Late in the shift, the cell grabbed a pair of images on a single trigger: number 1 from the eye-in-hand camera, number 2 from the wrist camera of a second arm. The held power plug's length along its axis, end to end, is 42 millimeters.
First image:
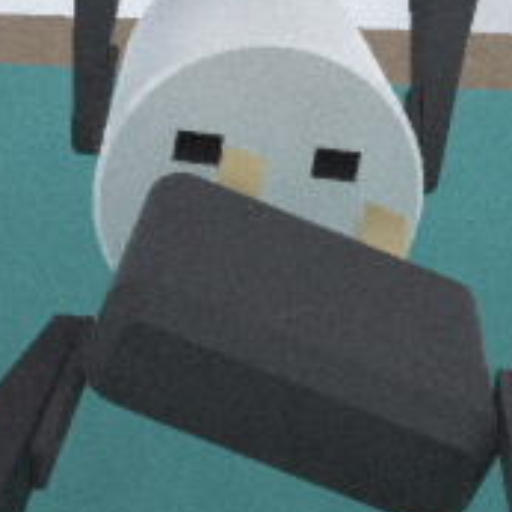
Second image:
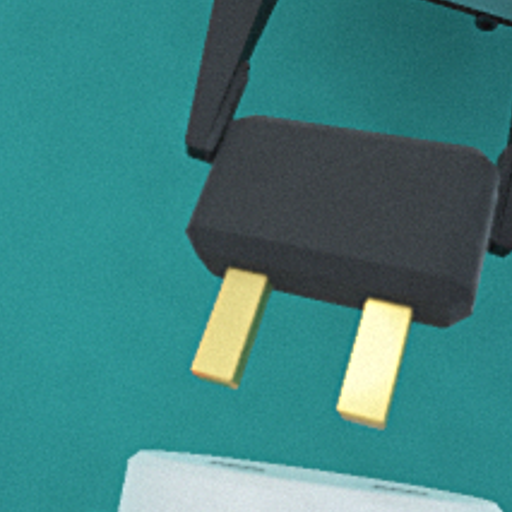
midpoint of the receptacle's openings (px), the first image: x=267, y=156
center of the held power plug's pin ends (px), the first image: x=310, y=189
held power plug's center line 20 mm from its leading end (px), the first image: x=301, y=280
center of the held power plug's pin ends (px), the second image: x=284, y=401
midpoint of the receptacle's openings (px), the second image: x=317, y=477
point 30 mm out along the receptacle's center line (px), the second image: x=344, y=262
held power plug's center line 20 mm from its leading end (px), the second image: x=325, y=271
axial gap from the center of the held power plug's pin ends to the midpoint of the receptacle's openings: 9.3 mm
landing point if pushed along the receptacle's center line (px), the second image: x=274, y=471
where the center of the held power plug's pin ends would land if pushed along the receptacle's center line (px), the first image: x=303, y=161
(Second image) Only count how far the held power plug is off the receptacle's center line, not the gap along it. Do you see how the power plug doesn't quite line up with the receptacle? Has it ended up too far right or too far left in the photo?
It's ended up too far left.
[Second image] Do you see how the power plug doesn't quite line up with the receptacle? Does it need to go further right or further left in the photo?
It needs to go further right.
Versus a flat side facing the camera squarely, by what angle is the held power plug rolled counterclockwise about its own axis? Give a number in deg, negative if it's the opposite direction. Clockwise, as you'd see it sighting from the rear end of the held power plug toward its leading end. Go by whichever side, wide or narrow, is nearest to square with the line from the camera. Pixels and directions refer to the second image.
-16
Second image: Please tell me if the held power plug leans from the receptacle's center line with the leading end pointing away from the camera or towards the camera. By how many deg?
7 degrees towards
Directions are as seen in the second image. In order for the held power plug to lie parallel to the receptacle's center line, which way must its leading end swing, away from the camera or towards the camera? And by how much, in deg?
7 degrees away
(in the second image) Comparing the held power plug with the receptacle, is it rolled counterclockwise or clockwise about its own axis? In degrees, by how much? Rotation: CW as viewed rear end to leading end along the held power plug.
12 degrees clockwise
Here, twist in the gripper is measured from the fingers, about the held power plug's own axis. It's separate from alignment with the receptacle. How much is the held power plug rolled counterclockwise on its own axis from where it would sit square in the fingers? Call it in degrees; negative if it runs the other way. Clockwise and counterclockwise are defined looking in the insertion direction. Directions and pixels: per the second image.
-17
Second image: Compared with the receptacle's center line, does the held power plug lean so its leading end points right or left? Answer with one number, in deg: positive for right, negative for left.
-9
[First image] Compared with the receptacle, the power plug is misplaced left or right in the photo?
Right
